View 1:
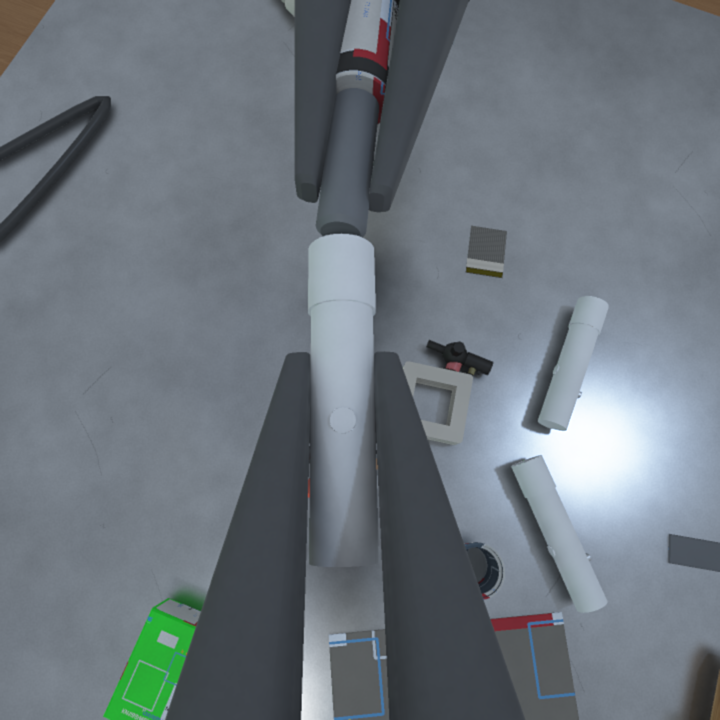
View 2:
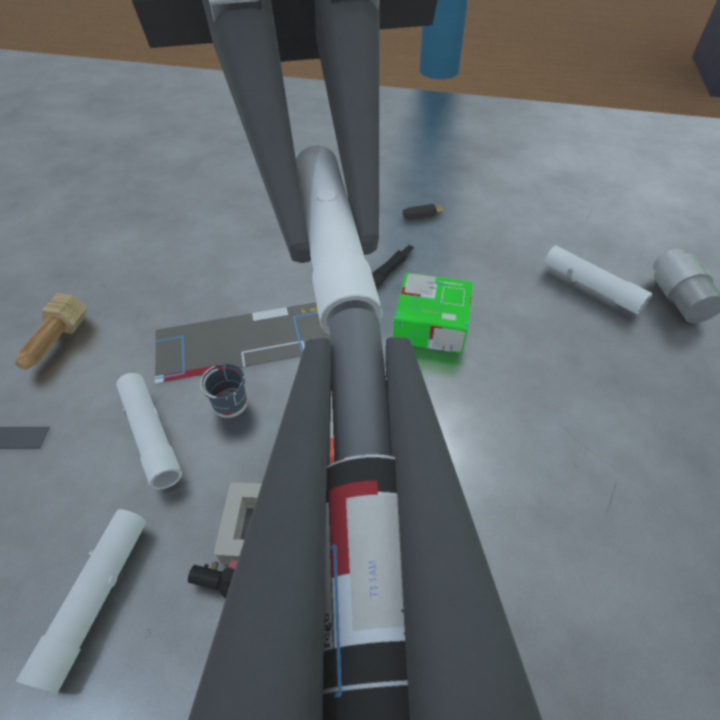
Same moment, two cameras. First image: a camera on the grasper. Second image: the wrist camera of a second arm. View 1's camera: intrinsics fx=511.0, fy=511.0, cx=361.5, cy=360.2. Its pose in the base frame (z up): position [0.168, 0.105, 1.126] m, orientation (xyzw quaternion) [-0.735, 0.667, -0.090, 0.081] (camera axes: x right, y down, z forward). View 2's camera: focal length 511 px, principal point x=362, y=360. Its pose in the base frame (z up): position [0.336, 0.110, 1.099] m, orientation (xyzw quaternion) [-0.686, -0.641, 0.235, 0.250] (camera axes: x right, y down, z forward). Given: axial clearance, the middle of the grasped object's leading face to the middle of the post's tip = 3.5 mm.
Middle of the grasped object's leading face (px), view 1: x=341, y=249
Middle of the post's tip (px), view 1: x=340, y=233
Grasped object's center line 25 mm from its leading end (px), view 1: x=342, y=334
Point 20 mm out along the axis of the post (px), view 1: x=332, y=298
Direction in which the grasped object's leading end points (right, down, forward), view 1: [-0.02, -0.96, 0.27]
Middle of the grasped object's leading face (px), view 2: x=351, y=318
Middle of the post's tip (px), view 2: x=354, y=321
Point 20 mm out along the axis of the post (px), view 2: x=350, y=270
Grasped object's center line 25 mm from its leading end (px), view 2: x=338, y=261
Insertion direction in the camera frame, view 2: [0.07, 0.81, -0.58]
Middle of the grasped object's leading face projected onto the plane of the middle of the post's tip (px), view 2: x=352, y=327
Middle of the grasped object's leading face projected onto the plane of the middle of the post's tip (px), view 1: x=342, y=238
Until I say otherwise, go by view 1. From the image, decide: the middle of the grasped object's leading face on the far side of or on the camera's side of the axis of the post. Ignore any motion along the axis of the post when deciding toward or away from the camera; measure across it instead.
Far side
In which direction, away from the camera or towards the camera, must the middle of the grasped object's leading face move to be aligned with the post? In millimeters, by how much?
2.7 mm towards
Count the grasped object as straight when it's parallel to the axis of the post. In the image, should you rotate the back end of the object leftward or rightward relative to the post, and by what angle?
Leftward, 6.7°
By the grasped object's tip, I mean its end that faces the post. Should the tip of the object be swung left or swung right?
It should be swung right.
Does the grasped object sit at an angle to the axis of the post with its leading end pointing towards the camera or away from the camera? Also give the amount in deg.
2.2° towards
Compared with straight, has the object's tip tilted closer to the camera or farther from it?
Closer to the camera.
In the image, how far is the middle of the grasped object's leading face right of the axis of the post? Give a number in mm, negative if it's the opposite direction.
0.8
